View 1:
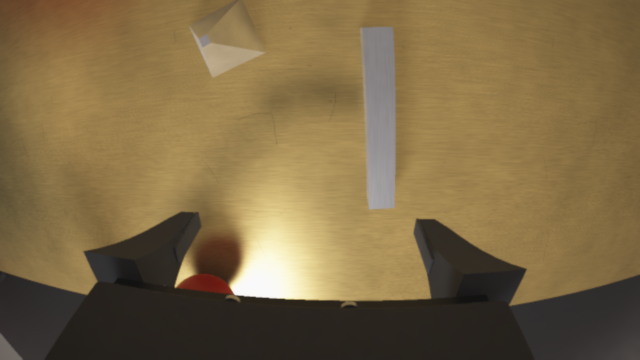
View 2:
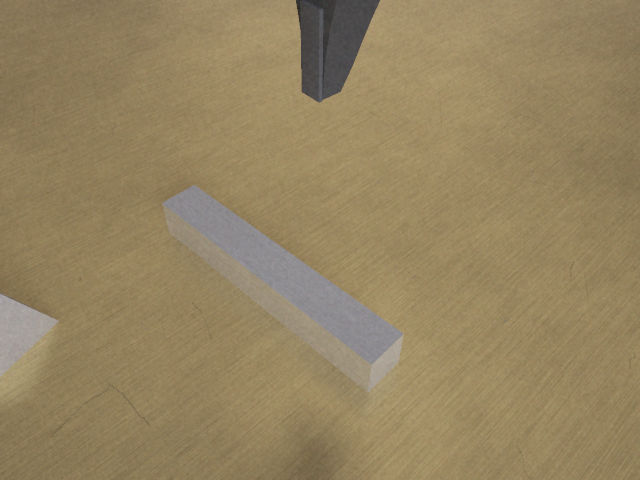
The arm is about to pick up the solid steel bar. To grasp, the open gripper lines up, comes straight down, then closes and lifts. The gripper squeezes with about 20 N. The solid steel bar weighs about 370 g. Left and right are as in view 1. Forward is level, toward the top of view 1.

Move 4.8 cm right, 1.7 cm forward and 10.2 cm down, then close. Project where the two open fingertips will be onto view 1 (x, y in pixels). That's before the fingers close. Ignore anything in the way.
(312, 120) and (447, 126)

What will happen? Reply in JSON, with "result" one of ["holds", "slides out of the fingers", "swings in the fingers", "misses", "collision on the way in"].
{"result": "holds"}

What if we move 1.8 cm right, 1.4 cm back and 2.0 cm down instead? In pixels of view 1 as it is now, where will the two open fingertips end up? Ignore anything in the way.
(249, 221) and (434, 225)

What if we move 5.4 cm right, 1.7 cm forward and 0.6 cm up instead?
(313, 197) and (530, 200)

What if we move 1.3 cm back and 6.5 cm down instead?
(237, 181) and (389, 185)
